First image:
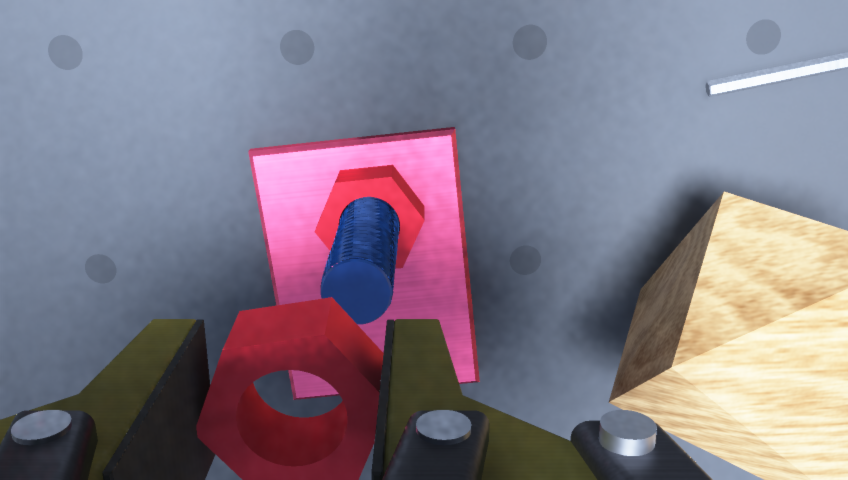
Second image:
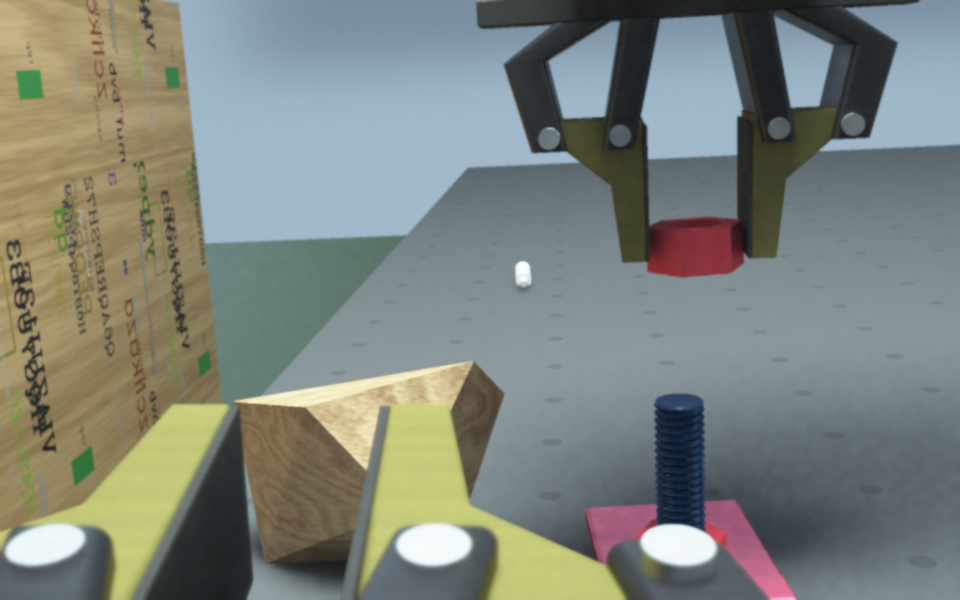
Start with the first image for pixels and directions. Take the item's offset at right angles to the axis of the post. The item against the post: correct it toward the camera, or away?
away
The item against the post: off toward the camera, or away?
toward the camera
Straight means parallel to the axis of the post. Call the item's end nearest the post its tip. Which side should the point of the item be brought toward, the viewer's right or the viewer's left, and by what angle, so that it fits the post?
The viewer's right, 2°
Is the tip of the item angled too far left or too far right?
Too far left
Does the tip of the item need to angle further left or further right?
Further right
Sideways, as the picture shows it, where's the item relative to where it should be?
Too far left
